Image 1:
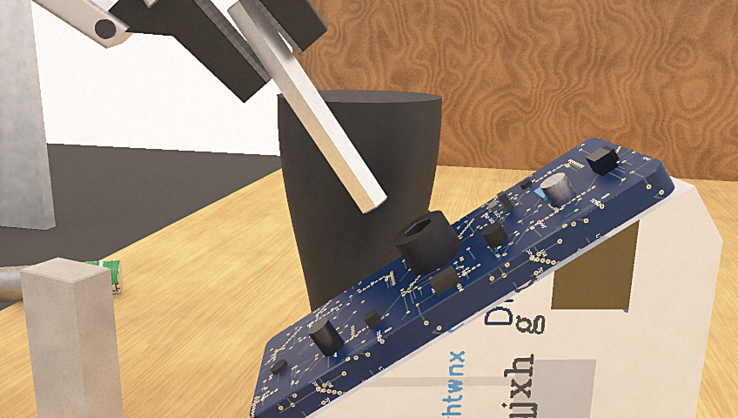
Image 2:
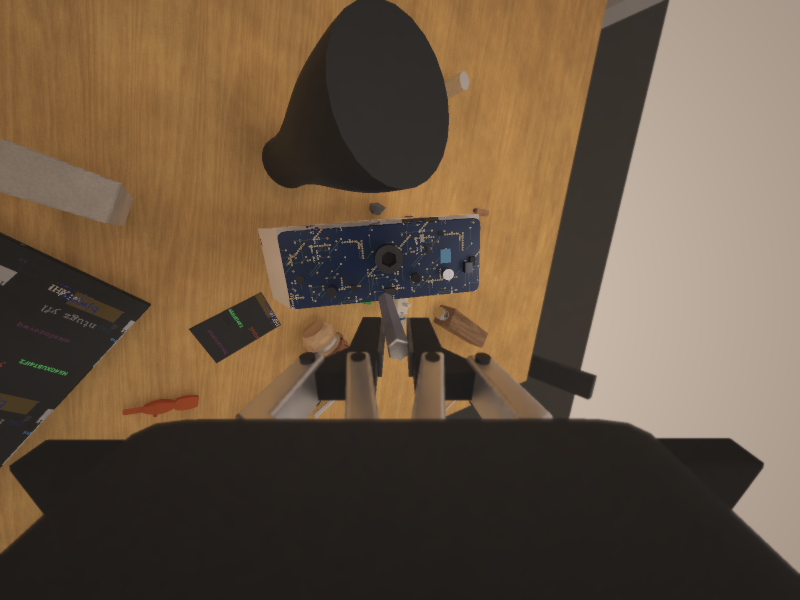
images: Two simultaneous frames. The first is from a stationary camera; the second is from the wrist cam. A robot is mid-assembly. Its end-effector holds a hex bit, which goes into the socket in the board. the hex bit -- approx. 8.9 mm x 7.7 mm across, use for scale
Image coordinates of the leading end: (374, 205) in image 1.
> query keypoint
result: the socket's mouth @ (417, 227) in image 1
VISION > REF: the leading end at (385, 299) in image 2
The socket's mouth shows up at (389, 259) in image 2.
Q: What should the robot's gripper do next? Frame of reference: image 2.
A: Twist the hex bit 6 degrees clockwise, as seen from its tail end. Shift the hex bit 4 mm right and 20 mm up in the image. Then slide it straight in.

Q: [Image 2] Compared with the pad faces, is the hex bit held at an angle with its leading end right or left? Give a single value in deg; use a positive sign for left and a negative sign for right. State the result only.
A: 7

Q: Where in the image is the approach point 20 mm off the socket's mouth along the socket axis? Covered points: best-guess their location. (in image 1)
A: (382, 173)

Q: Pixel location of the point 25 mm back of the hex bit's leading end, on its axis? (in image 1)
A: (323, 127)

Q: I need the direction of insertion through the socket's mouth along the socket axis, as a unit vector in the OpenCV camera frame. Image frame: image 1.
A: [0.54, 0.81, 0.23]

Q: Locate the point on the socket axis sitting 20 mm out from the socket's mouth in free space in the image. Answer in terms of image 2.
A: (392, 265)

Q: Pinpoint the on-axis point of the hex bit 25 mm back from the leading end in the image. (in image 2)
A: (389, 314)

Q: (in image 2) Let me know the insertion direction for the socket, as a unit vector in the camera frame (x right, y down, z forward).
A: [-0.13, -0.30, 0.95]

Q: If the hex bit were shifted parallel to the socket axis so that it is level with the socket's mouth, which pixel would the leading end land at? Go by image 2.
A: (383, 291)

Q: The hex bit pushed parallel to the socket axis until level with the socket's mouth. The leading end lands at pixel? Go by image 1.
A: (409, 257)
